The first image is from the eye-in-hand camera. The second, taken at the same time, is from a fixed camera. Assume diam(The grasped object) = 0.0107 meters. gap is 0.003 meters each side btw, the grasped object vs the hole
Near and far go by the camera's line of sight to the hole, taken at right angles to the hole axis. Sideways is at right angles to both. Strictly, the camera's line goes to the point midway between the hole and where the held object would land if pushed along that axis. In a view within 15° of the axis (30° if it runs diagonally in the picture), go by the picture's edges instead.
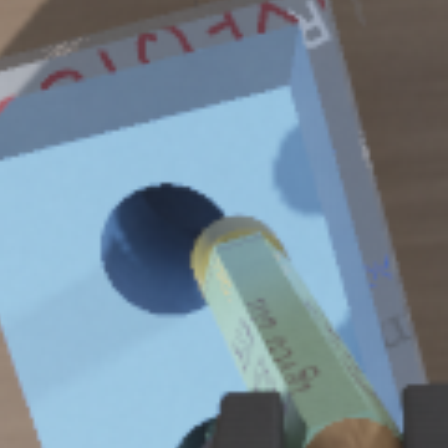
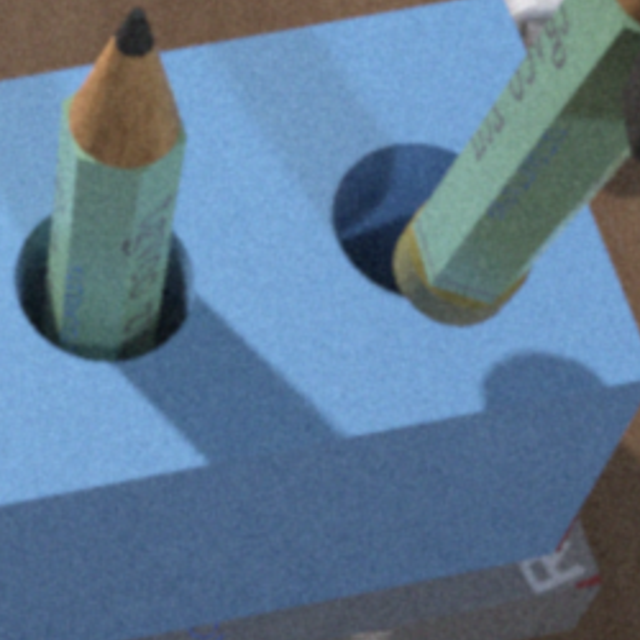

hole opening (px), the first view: [168, 250]
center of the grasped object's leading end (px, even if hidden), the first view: [236, 257]
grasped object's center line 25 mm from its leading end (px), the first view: [269, 317]
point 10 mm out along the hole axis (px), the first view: [160, 274]
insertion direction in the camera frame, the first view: [0.01, -0.37, 0.93]
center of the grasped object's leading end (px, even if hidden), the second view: [452, 271]
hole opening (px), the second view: [421, 220]
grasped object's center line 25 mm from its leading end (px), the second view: [516, 188]
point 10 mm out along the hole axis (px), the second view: [439, 168]
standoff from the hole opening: 6.9 mm
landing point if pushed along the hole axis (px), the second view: [439, 305]
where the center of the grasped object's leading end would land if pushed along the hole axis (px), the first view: [239, 241]

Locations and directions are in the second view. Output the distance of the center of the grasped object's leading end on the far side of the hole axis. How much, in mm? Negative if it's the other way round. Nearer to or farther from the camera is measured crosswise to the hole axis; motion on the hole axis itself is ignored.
-7.7

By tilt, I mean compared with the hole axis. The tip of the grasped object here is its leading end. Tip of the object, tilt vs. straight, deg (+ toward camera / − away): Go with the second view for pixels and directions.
-10°

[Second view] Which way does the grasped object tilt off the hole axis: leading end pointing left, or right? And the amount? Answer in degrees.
5° left
